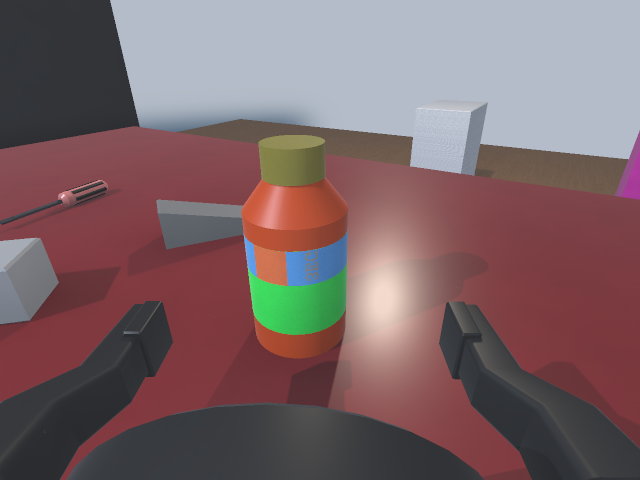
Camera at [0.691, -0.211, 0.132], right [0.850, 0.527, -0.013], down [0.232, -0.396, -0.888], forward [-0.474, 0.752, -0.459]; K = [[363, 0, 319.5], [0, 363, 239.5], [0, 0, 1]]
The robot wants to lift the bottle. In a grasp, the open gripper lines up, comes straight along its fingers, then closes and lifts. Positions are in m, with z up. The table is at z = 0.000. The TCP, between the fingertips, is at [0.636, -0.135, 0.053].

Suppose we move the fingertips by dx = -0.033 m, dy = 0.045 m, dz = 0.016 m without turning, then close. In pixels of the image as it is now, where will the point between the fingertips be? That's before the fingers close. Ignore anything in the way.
[298, 212]

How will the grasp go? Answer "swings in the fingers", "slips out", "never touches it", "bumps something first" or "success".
success

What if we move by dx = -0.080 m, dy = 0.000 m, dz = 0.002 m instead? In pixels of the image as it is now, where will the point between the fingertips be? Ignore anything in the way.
[150, 255]

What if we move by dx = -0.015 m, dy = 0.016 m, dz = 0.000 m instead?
[294, 285]

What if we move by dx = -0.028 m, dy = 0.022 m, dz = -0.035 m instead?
[283, 334]

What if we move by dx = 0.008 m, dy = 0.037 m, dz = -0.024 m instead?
[370, 324]
